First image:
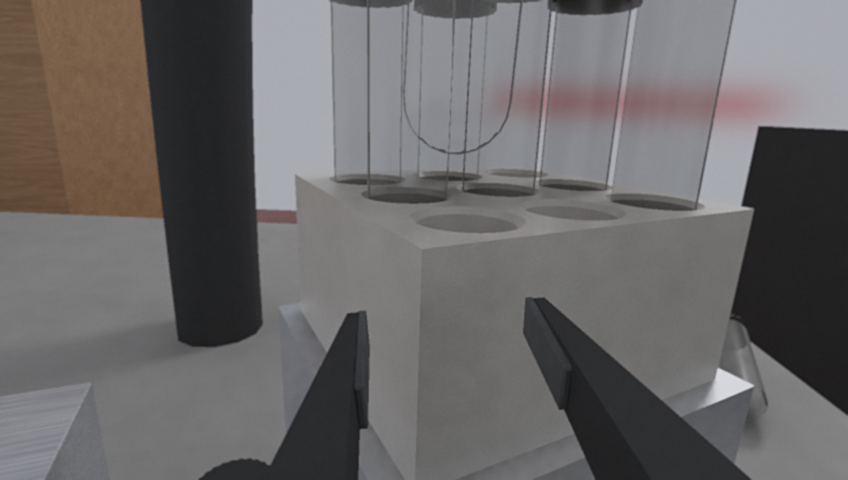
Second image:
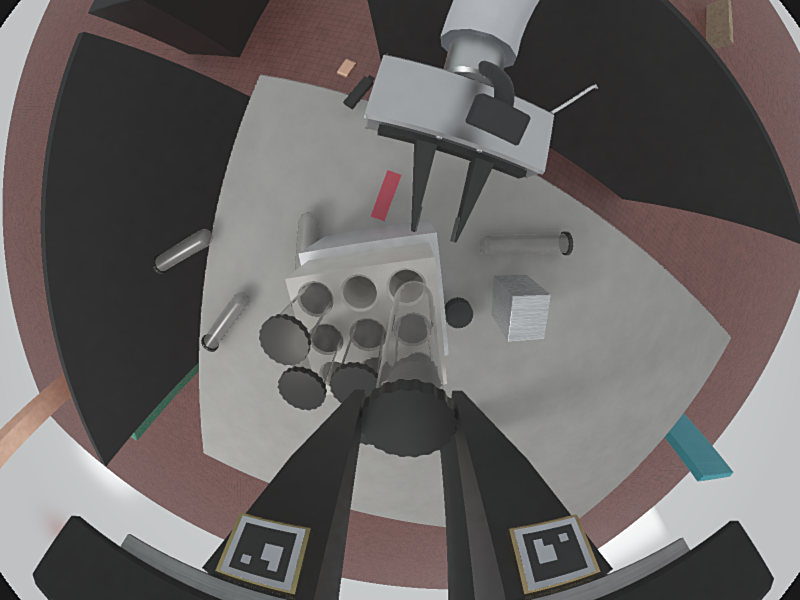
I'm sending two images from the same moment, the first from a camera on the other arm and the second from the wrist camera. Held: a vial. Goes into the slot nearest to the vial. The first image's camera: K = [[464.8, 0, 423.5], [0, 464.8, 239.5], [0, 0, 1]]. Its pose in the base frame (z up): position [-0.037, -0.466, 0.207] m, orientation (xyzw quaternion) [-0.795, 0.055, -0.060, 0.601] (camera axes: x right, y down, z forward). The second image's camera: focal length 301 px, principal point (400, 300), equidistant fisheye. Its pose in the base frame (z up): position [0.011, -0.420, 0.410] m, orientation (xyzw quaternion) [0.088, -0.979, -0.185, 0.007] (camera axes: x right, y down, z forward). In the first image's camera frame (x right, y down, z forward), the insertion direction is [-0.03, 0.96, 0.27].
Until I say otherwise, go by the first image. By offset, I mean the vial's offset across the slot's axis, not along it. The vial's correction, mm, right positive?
4.9 mm

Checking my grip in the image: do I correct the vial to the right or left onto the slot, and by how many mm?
Right, 4.9 mm

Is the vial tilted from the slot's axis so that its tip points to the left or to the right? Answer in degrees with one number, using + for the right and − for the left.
-2.0

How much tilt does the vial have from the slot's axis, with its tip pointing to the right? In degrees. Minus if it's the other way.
-2.0
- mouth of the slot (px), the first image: (467, 218)
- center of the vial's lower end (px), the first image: (452, 153)
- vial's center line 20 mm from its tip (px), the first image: (459, 73)
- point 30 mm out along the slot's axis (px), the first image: (473, 107)
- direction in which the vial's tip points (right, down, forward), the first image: [-0.06, 0.96, 0.26]
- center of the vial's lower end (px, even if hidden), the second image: (414, 294)
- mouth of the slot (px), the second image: (406, 287)
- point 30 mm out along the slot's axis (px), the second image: (406, 300)
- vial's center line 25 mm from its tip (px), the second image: (413, 306)
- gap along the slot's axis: 18.2 mm
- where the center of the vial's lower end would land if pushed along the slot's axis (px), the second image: (413, 286)
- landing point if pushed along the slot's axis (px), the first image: (449, 219)

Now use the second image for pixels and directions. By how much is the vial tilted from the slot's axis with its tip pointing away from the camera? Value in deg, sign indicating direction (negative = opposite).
+0.2

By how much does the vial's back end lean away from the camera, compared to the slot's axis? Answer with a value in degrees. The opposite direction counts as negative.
-0.2
